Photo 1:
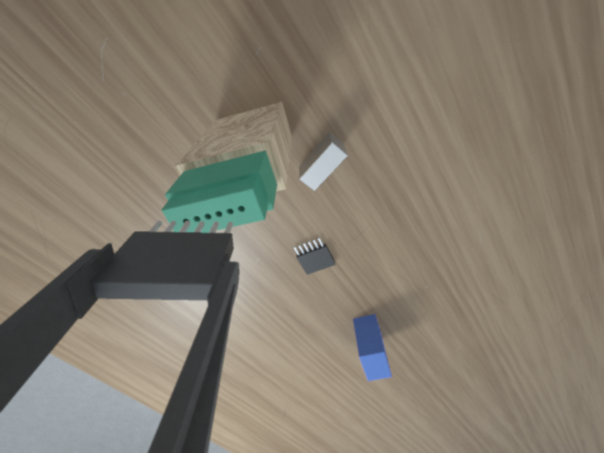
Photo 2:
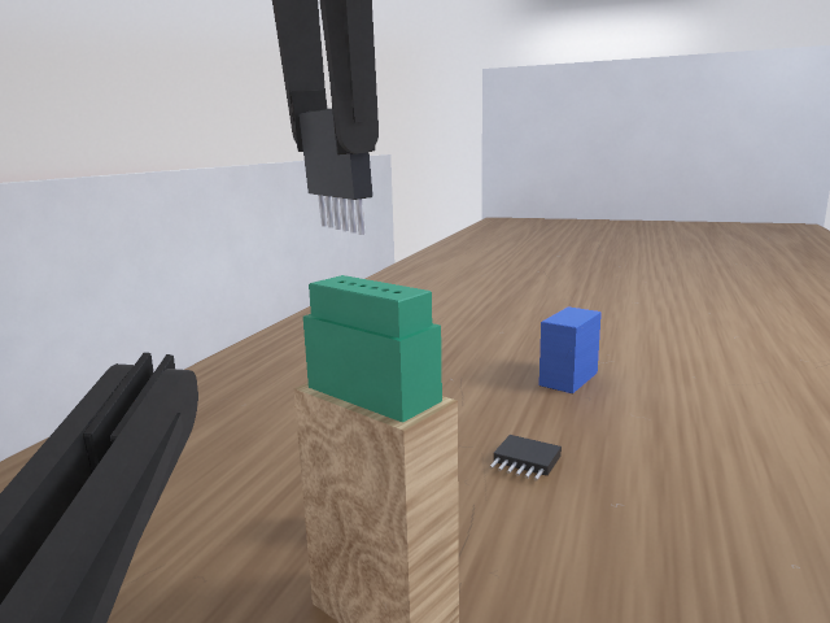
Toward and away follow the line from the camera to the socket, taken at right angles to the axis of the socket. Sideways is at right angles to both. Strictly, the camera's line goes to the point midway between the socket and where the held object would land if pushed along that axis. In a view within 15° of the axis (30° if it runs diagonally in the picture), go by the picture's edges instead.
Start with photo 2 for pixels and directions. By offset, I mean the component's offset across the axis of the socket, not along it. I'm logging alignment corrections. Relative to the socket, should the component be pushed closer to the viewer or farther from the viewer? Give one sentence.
It should be pushed farther from the viewer.
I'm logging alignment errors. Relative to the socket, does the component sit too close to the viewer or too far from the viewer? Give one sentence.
It sits too close to the viewer.
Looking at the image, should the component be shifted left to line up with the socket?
No
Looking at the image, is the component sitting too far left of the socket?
Yes
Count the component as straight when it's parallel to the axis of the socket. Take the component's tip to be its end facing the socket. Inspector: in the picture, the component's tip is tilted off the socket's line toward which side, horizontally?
Right
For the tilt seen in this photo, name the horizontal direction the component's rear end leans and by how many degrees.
Left, 2°
